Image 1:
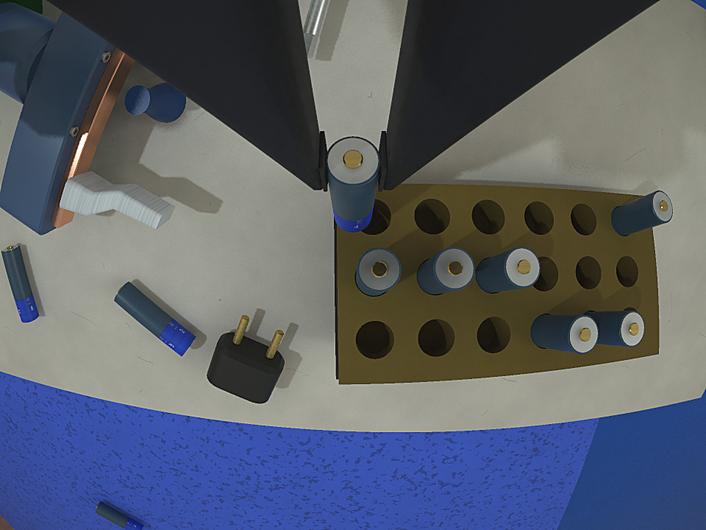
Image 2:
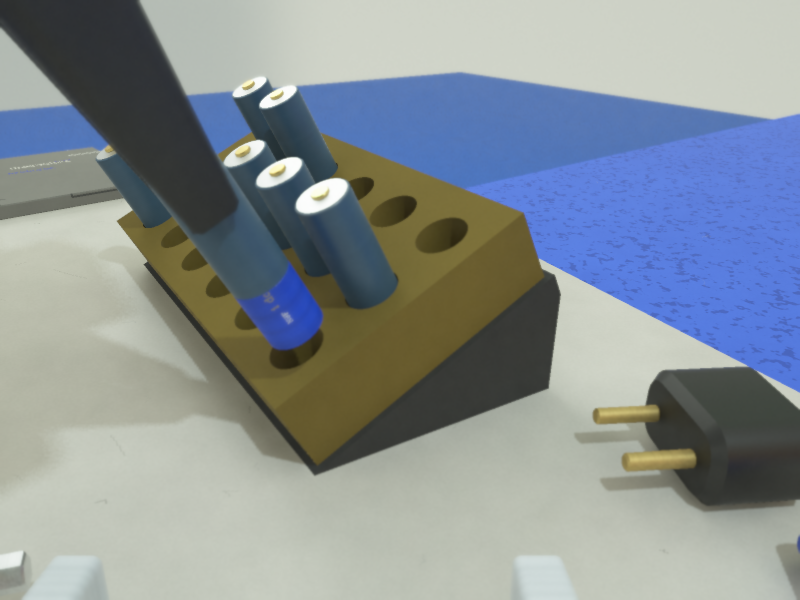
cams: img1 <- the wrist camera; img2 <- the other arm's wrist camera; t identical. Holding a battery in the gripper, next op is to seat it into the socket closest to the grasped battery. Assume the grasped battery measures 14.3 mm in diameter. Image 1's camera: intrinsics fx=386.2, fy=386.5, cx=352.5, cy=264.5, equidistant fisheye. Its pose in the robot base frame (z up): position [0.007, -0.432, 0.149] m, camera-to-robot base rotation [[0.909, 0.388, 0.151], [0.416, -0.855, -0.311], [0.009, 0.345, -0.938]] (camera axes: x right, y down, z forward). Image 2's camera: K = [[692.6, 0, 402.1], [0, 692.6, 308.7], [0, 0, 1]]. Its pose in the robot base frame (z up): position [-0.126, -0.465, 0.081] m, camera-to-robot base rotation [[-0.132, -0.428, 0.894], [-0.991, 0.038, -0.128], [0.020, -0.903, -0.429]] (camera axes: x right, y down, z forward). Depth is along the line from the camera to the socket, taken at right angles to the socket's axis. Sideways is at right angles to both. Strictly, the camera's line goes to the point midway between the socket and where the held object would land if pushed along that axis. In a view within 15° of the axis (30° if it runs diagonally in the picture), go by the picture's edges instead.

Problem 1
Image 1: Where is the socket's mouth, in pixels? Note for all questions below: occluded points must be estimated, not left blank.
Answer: [372, 216]
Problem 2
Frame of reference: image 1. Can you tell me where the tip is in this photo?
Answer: [352, 214]
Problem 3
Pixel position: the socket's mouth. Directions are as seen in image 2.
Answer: [296, 346]
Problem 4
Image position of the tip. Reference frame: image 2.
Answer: [296, 327]
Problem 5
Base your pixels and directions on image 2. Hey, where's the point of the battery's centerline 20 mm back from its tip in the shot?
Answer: [252, 266]
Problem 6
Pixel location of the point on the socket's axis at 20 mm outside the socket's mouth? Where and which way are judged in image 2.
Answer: [257, 289]
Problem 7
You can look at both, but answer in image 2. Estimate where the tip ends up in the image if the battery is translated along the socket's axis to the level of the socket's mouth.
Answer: [315, 356]
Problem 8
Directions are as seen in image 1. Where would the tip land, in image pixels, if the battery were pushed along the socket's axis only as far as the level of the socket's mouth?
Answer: [352, 220]
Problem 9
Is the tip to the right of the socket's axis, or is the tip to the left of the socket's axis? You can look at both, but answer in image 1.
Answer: Left
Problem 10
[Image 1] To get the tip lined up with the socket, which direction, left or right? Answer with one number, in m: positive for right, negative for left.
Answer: 0.0079
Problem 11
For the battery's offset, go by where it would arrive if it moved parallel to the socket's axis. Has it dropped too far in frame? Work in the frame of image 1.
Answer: Yes
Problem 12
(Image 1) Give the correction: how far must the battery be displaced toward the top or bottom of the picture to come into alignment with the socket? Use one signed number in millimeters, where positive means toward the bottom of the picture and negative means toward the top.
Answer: -1.6 mm
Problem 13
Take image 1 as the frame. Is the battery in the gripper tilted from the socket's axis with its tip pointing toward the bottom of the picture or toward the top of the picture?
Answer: Down
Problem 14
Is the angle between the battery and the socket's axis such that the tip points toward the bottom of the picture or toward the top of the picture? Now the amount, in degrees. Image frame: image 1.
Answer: Down, 2°
